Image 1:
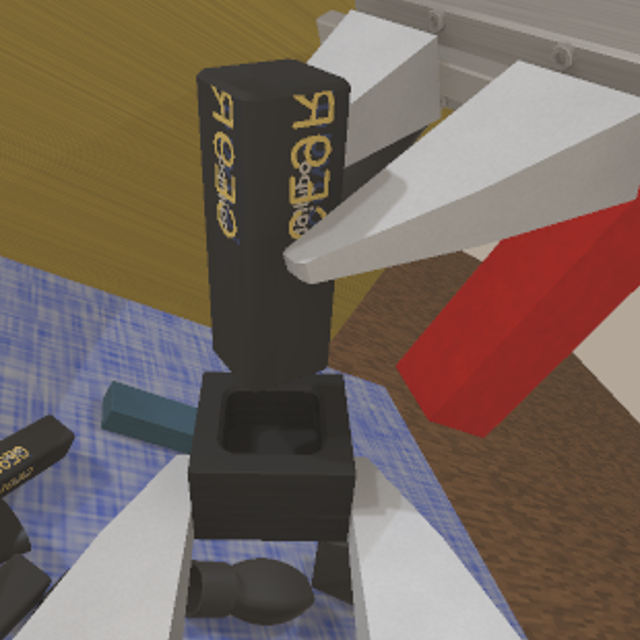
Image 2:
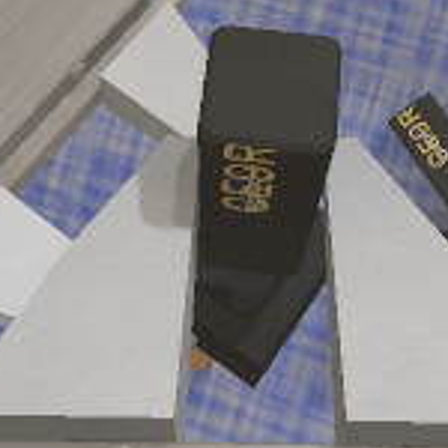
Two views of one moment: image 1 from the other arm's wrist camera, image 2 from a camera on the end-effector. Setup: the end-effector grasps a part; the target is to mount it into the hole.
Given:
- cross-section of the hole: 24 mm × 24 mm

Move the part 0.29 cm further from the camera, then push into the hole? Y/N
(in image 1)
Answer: No. That move goes the wrong way. Roll the part 29 degrees clockwise, as seen from its back end. Shift the part 0.29 cm nearer to the camera. Then push it straight in.
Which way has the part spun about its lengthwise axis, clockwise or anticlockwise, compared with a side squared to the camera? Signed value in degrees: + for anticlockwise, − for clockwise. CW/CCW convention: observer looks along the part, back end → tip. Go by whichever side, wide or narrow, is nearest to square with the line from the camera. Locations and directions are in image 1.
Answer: 29
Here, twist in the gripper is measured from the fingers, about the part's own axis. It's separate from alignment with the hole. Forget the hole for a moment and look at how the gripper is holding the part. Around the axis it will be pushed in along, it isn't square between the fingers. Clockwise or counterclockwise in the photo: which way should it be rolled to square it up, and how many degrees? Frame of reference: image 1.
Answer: counterclockwise, 5 degrees
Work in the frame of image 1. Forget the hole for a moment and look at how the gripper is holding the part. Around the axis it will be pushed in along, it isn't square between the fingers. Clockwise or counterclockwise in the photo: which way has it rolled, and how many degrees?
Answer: clockwise, 5 degrees
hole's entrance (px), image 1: (272, 417)
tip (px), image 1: (269, 359)
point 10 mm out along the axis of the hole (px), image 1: (272, 385)
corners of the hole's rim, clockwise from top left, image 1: (227, 387), (318, 388), (323, 451), (220, 450)
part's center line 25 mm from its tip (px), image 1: (270, 262)
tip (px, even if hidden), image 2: (253, 225)
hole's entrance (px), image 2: (238, 245)
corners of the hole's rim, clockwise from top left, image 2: (225, 178), (310, 234), (251, 319), (163, 257)
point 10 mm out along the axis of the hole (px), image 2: (239, 230)
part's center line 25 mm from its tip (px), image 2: (260, 177)
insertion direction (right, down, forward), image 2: [-0.03, 0.52, 0.86]
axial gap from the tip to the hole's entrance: 1.56 cm
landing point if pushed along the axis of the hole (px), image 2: (250, 250)
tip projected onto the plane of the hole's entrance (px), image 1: (269, 409)
